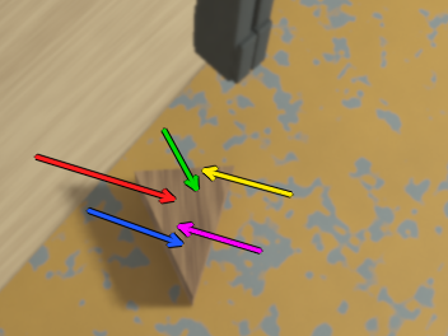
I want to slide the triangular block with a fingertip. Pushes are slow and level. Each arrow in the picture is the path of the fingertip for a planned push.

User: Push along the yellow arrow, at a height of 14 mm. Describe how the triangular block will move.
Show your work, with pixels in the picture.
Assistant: The push goes from [290, 194] to [204, 170].
In the picture, it goes mostly left.
The center of mass is at [186, 217]. Projected to the push's height, it's at [187, 213].
The push's line passes above the center of mass.
Pushing left, above the center of mass, turns it counterclockwise.
Answer: It slides, and turns counterclockwise by about 35° (seen from above).
